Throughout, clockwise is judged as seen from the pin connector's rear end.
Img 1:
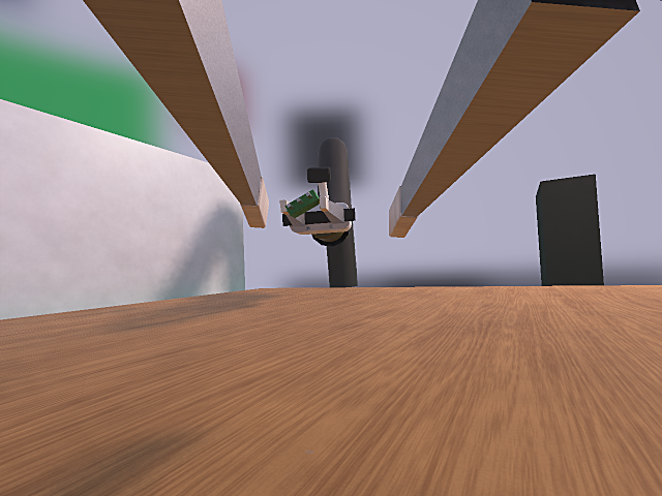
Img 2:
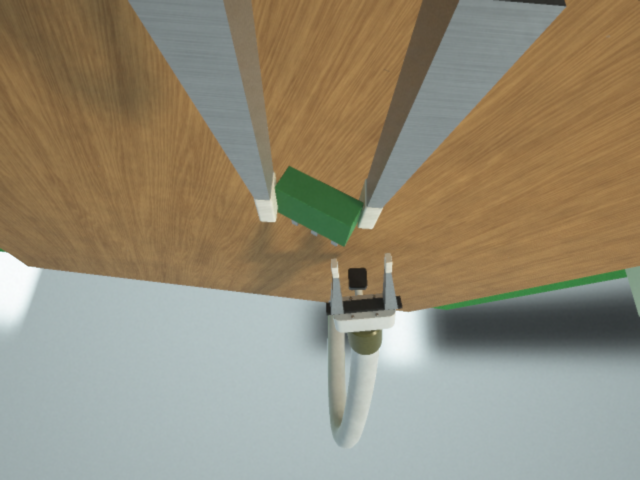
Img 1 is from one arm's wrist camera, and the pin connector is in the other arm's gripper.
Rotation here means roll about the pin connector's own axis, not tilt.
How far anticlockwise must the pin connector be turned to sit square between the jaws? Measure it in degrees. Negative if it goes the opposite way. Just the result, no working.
25
